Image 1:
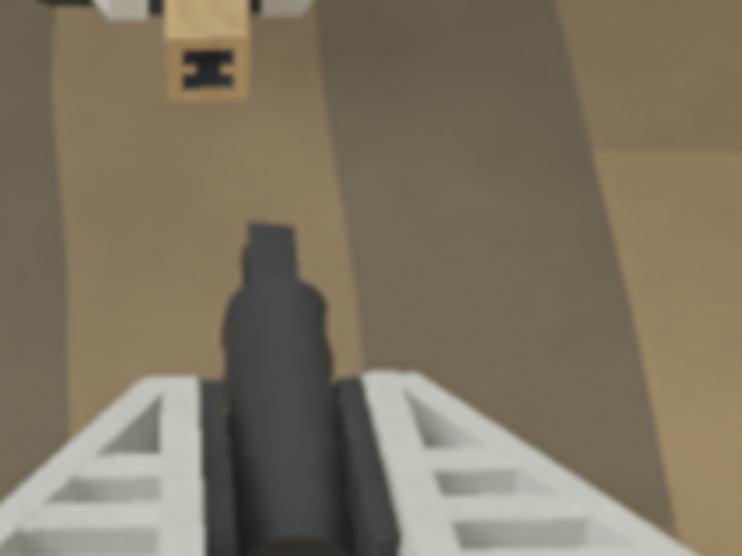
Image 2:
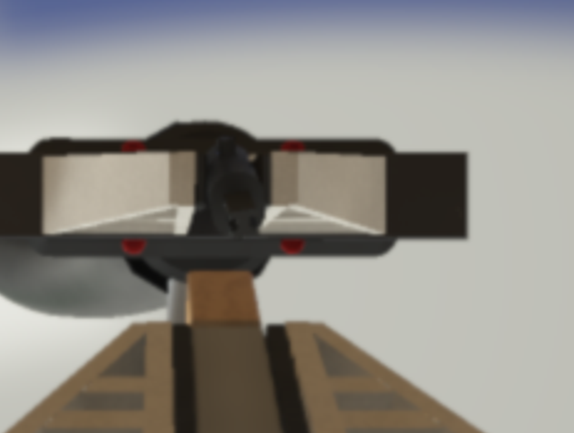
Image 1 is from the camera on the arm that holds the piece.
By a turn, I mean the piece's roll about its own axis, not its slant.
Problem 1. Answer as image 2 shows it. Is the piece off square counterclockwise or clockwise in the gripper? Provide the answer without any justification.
Counterclockwise

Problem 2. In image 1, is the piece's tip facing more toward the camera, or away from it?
Away

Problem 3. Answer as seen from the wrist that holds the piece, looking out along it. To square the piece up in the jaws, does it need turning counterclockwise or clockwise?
Counterclockwise
